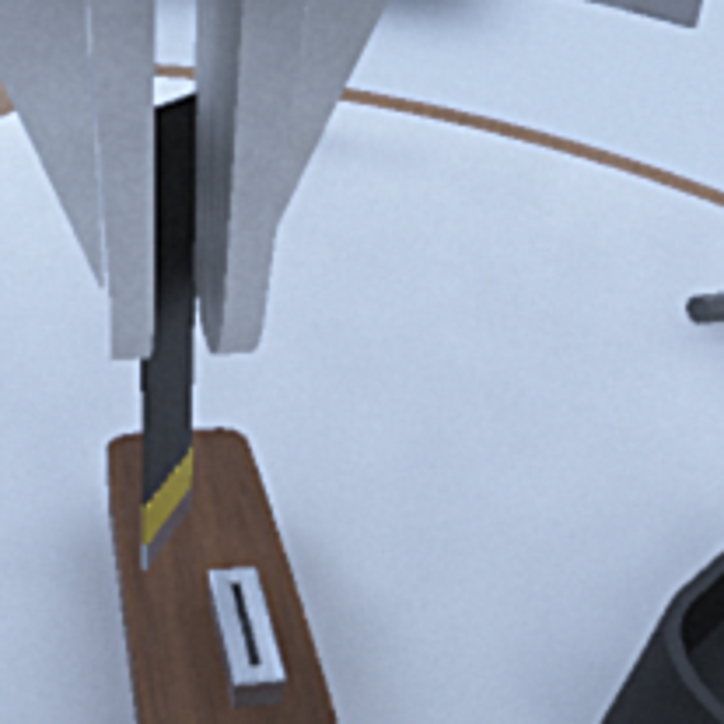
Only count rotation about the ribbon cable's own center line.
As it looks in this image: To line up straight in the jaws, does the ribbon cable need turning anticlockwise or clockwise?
Anticlockwise
